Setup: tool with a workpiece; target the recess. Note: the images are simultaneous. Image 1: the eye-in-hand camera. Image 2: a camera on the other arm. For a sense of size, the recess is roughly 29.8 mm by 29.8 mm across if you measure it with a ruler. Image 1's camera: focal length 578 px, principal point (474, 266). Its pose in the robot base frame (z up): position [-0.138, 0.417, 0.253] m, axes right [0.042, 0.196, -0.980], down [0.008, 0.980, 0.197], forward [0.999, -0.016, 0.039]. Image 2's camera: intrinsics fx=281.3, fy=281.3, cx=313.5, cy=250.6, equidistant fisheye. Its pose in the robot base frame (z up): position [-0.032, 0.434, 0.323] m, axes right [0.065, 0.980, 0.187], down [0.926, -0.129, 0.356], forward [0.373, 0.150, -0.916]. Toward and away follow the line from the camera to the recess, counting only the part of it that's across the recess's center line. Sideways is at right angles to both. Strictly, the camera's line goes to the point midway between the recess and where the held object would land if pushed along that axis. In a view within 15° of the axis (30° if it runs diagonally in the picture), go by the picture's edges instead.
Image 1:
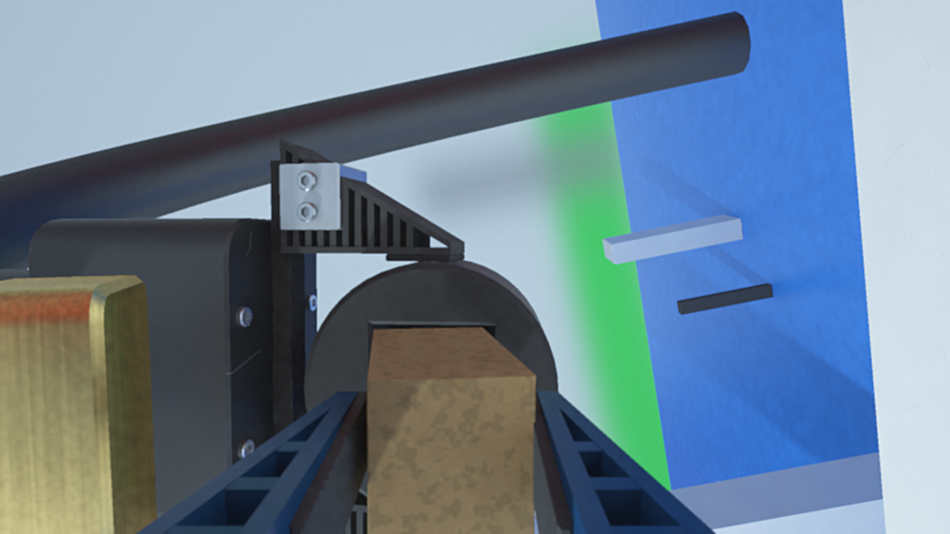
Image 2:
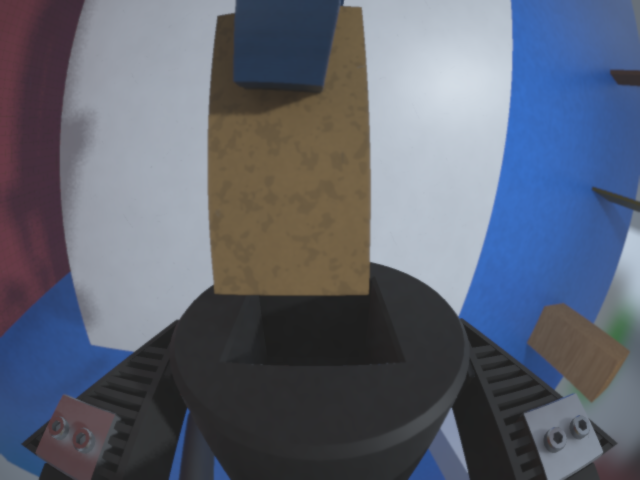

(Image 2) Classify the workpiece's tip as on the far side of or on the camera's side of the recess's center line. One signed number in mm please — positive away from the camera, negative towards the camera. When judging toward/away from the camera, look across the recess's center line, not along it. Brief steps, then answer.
Image 2: leading end at (295, 274), recess at (313, 311)
Image 1: leading end at (428, 381), recess at (433, 386)
Let g be the gap along the axis, d the offset away from image 2's camera, and s the offset to the right in image 2
s ≈ -3.3 mm
In image 2 it looks 7.3 mm out along the axis: 0.82 g + 0.57 d + 0.02 s = 7.3
In image 1 it looks -1.4 mm across the axis (right is positive): 0.87 d + 0.49 s = -1.4
Solving: g = 8.8 mm, d = 0.2 mm
Answer: 0.2

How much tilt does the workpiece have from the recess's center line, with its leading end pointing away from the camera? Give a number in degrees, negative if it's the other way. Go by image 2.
-12
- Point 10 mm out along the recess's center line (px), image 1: (427, 397)
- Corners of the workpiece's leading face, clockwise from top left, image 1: (373, 329), (481, 327), (481, 432), (374, 437)
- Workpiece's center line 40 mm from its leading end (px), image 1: (447, 442)
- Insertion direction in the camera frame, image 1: [0.05, -0.04, 1.00]
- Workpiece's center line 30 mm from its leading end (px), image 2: (293, 118)
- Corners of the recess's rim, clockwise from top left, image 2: (256, 278), (372, 277), (400, 359), (225, 358)
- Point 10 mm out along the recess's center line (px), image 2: (312, 268)
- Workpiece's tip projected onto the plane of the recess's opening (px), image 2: (297, 311)
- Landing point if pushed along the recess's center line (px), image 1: (433, 373)
